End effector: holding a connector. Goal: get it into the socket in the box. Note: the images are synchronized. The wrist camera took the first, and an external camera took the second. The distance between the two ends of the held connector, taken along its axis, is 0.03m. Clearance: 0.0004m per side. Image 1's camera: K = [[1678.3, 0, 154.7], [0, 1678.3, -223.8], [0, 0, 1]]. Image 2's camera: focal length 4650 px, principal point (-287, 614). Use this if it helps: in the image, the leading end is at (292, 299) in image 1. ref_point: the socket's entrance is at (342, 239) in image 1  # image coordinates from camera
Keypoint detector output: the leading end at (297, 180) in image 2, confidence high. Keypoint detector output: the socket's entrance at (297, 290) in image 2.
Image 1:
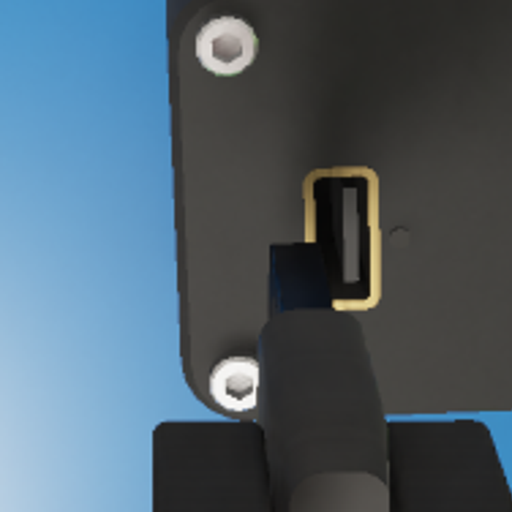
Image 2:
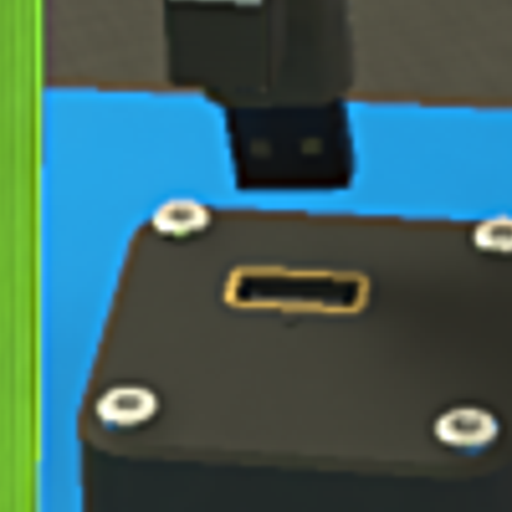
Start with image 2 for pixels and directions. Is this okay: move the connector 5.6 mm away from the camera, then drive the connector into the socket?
Not yet. That move goes the wrong way. Tilt the connector's back end 7.1° right, pivoting on its leading end. Turn it 2.5° counterclockwise, as seen from its back end. Shift the connector 5.6 mm towards the camera. Then slide it straight in.
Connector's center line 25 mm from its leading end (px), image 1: (329, 499)
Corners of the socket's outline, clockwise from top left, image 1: (313, 177), (368, 175), (371, 299), (316, 302)
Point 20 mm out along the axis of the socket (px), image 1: (369, 349)
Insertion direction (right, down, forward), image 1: [0.00, -0.19, 0.98]
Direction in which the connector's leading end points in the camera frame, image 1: [-0.03, -0.31, 0.95]
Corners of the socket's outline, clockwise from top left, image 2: (240, 272), (361, 279), (355, 308), (232, 301)
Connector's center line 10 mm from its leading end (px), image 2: (283, 100)
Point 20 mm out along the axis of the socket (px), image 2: (294, 128)
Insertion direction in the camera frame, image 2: [0.09, 0.78, 0.62]
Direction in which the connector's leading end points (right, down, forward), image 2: [0.21, 0.77, 0.60]
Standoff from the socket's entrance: 9.9 mm
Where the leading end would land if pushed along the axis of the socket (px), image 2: (298, 260)
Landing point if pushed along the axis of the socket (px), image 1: (284, 247)
